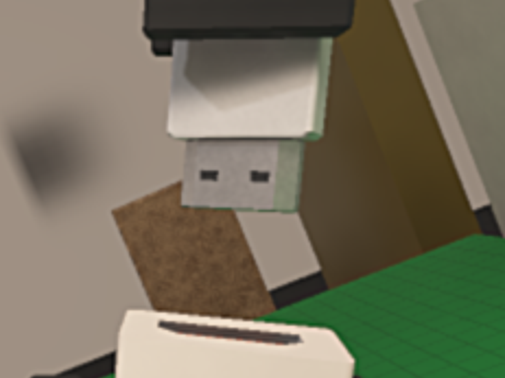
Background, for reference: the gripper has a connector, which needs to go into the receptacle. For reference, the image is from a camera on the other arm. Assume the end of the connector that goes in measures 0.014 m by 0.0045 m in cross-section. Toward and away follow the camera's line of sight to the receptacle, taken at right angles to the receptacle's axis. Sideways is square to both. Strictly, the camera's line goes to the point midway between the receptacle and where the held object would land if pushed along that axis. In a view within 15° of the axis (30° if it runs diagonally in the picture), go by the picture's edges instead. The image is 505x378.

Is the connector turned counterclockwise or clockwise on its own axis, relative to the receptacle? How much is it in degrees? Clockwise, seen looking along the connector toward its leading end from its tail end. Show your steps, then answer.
Across its leading end, its midline runs from (181, 207) to (294, 212)
Matched to the receptacle, that would run from (179, 207) to (294, 212)
So it's rolled about 18° clockwise
Answer: clockwise, 18°
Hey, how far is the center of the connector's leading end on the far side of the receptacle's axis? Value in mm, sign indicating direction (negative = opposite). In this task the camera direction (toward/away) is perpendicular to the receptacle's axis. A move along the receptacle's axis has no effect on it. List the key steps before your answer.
Leading end at (235, 209), receptacle at (228, 333)
Gap along the axis ≈ 11.4 mm
Pushed straight in, it lands at (226, 295)
Its miss has a component of 36.3 px farther from the camera
Scale that way ≈ 1.9 px/mm
Offset = 36.3 / 1.9 = 19.1 mm
Answer: 19.1
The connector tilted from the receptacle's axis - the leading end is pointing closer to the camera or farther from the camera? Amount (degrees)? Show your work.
If it were straight, the connector would be seen about 85° from end-on
It's seen about 89° from end-on
Its tail end leans 89 - 85 = 4° farther from the camera, so its leading end points closer to the camera
Answer: closer, 4°
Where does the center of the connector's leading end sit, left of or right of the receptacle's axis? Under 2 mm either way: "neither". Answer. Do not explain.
neither
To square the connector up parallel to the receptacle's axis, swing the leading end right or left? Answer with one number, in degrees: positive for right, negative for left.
-1
